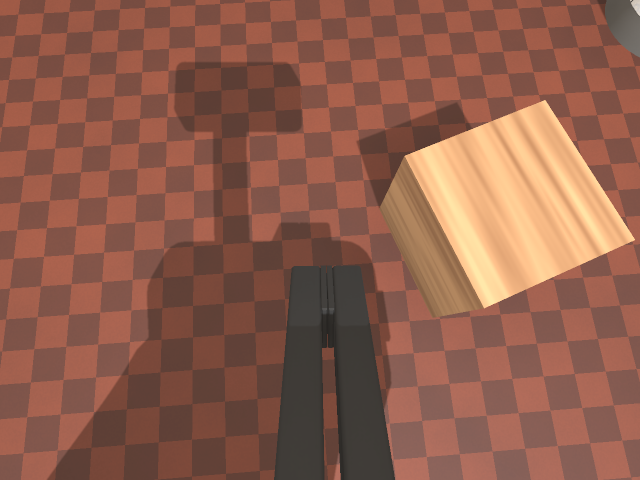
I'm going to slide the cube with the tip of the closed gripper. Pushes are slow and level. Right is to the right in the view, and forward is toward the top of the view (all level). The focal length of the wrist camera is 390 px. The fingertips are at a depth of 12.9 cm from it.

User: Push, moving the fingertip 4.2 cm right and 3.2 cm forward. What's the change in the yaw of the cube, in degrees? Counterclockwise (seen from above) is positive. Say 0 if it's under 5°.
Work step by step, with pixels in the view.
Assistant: The push goes from (326, 283) to (443, 193).
In the view, it goes mostly right.
The center of mass is at (482, 221). Projected to the push's height, it's at (497, 210).
The push's line passes above the center of mass.
Pushing right, above the center of mass, turns it clockwise.
Answer: -23
